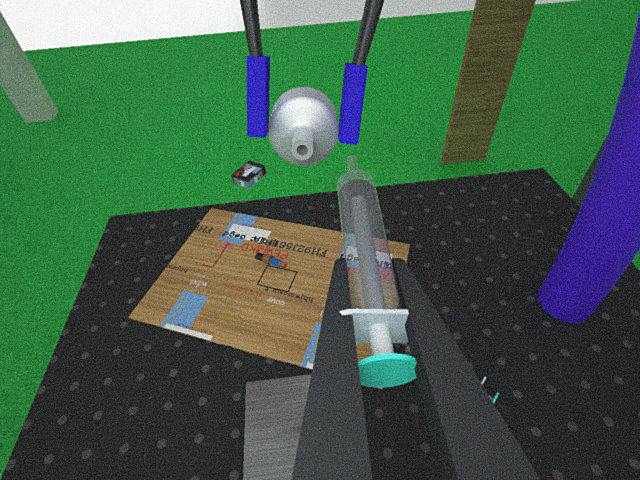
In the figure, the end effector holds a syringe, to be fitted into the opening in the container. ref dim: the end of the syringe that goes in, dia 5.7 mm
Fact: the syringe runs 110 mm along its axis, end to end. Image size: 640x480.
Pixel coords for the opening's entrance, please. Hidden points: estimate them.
(302, 150)
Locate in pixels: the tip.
(351, 158)
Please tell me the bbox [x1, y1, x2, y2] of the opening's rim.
[296, 144, 308, 155]
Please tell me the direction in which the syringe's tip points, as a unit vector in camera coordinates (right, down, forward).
[-0.03, -0.73, 0.68]
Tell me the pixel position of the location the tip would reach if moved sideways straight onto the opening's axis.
(301, 164)
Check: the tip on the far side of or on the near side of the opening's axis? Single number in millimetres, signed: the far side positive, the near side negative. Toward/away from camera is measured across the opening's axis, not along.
-1.1
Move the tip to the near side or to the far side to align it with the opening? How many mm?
far side, 1.1 mm
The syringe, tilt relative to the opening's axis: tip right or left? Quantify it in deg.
left, 1 degree
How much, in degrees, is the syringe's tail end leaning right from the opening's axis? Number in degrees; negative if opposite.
1
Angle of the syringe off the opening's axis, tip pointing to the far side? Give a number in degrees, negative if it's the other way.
-10
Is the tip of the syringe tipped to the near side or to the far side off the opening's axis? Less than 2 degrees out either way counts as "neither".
near side
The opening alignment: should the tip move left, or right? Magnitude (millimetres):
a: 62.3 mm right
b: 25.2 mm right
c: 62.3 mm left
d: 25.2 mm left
d
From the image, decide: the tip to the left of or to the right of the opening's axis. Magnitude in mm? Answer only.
right, 25.2 mm
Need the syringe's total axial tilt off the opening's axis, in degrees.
10 degrees
